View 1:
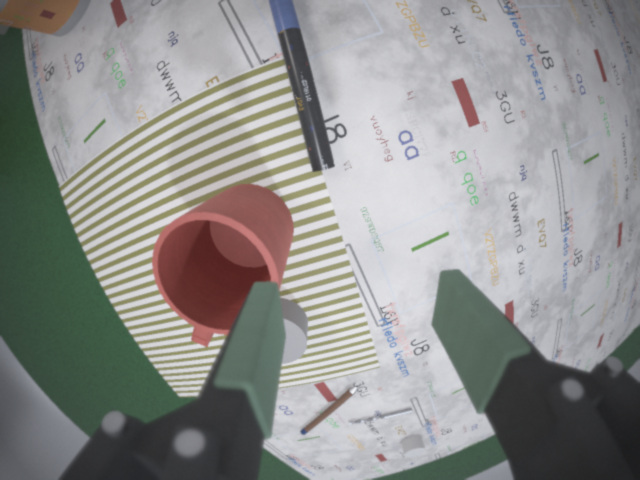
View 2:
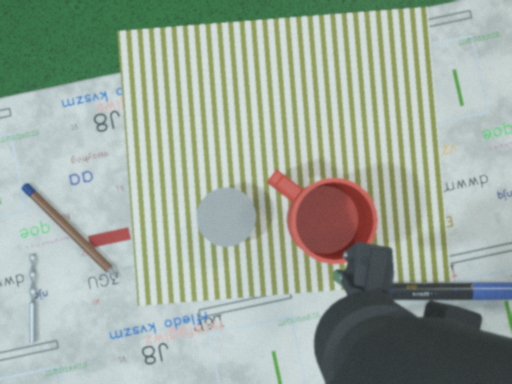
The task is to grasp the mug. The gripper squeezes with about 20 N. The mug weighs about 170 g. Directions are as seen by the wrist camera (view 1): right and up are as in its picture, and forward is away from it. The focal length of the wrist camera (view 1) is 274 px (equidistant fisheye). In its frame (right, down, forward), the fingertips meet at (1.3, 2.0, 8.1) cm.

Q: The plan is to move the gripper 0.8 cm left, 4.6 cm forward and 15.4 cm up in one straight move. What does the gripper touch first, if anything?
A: Nothing

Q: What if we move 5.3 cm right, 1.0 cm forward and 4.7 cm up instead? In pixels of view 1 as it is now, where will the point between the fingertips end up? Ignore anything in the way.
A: (486, 171)

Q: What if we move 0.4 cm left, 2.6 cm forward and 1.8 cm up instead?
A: (341, 246)

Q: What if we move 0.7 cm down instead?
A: (360, 328)

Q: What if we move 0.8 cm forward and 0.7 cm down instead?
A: (357, 320)

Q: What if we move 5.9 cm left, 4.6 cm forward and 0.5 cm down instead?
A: (224, 290)

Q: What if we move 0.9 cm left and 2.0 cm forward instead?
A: (330, 294)

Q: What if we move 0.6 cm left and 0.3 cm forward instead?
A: (339, 304)
